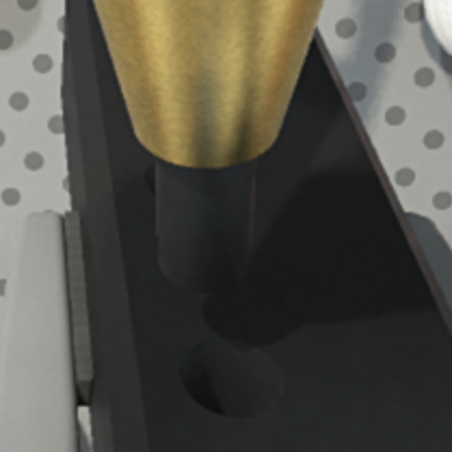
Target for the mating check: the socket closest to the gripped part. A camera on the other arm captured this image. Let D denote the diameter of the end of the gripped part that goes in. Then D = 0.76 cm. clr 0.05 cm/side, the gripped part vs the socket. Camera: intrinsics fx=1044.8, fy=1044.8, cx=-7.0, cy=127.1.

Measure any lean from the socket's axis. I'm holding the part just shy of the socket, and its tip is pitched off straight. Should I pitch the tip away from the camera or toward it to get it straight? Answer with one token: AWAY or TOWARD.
TOWARD
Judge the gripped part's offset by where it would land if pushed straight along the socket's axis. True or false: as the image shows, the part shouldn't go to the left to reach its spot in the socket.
True
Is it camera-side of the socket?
No.
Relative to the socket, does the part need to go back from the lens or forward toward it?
Forward toward the lens, 3.1 mm.
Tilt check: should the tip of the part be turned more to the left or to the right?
left
